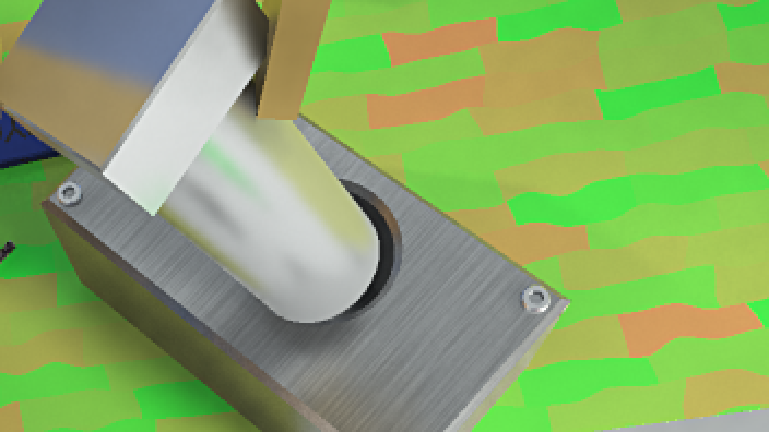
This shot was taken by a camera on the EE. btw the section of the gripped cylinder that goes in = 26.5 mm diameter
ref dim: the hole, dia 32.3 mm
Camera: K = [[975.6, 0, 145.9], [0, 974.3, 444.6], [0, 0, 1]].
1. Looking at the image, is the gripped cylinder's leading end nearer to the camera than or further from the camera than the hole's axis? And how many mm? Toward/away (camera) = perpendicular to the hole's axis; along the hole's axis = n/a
nearer, 8.1 mm

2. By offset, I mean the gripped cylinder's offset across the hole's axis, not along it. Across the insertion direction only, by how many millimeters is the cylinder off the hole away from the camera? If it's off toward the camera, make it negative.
-8.1 mm

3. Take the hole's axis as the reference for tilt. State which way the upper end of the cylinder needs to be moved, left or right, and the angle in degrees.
Right, 23 degrees

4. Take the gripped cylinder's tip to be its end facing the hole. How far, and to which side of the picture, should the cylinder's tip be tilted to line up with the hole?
23° to the left
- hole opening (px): (319,249)
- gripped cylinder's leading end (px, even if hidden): (320,265)
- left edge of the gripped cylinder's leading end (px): (270,273)
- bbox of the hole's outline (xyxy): [245, 183, 395, 318]
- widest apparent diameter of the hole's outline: 150 px
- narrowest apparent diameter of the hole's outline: 134 px
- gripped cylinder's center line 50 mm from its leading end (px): (205,148)
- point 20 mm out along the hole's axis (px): (321,205)
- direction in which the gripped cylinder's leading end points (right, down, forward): [0.52, 0.24, 0.82]
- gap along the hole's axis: 9.4 mm
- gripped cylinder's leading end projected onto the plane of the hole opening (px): (319,284)
